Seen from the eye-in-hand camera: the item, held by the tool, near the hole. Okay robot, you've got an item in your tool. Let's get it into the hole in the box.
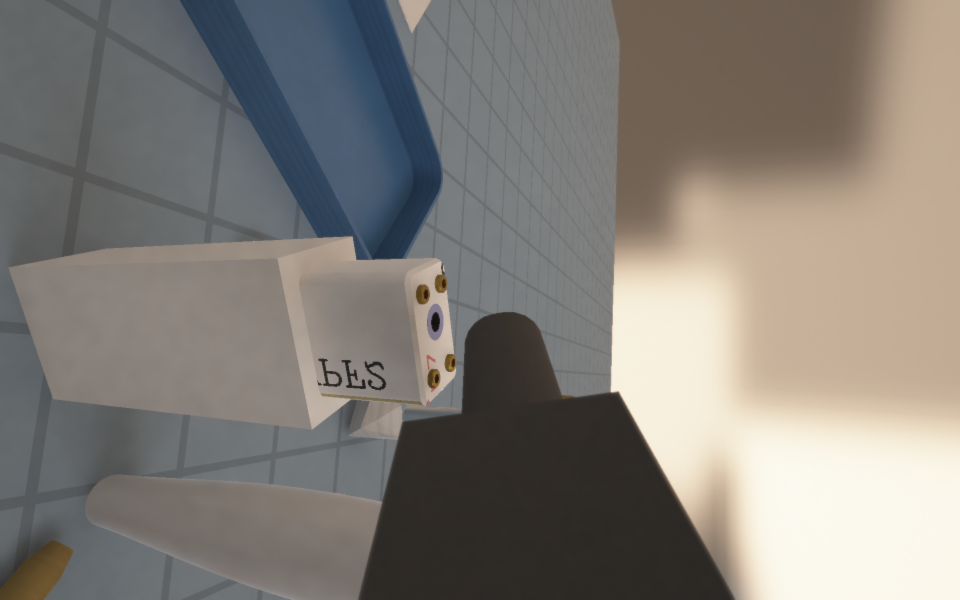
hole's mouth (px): (435, 322)
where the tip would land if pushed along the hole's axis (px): (404, 415)

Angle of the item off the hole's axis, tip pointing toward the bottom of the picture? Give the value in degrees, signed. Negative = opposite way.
2
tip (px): (405, 415)
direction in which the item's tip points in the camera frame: [-0.92, 0.03, 0.39]

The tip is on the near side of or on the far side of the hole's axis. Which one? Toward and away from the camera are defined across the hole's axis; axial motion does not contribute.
near side

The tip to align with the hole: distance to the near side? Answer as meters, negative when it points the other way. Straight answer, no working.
-0.011
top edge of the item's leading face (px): (405, 408)
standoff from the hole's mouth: 0.000 m
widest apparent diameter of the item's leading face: 14 px
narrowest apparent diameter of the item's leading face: 7 px

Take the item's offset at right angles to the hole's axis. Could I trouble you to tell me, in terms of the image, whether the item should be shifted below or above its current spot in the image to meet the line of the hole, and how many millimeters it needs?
Above, 20 mm
